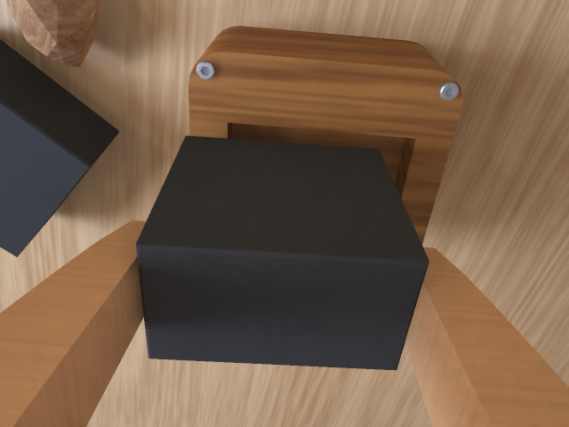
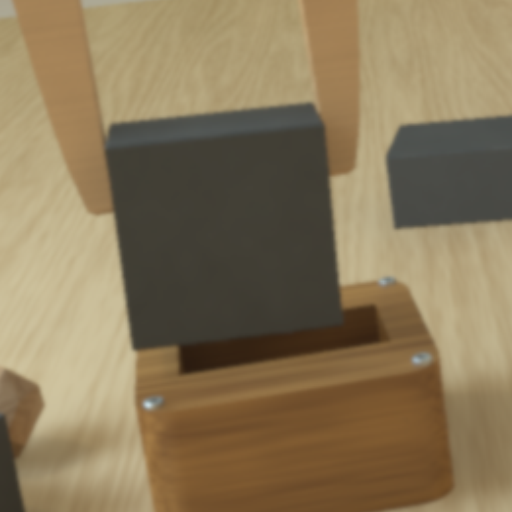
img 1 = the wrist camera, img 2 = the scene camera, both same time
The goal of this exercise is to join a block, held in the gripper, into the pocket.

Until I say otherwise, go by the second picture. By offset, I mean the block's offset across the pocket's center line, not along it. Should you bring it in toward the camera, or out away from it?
Out away from it

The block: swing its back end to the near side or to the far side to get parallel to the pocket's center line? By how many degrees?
near side, 1°

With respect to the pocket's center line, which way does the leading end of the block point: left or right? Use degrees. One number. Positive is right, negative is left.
-2
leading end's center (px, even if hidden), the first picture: (279, 188)
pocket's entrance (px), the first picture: (316, 177)
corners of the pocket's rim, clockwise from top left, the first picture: (227, 122), (416, 138), (394, 226), (226, 212)
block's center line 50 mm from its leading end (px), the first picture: (279, 293)
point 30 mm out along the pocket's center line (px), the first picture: (318, 228)
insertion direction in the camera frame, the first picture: [0.03, -0.54, 0.84]
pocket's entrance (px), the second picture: (281, 338)
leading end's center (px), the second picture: (236, 321)
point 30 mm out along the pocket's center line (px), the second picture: (266, 238)
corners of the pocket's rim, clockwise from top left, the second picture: (177, 335), (375, 303), (390, 341), (178, 376)
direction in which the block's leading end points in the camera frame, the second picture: [0.08, 0.96, 0.27]
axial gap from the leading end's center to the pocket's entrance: 7.7 mm
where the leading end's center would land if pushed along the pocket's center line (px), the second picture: (240, 346)
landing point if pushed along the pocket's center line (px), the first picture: (280, 177)
